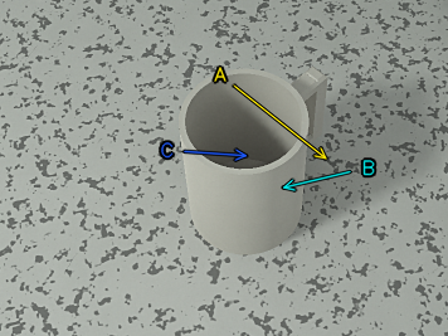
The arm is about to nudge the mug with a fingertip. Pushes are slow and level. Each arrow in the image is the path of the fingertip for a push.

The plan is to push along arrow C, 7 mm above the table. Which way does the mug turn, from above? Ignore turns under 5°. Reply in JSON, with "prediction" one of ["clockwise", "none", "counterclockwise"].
{"prediction": "clockwise"}
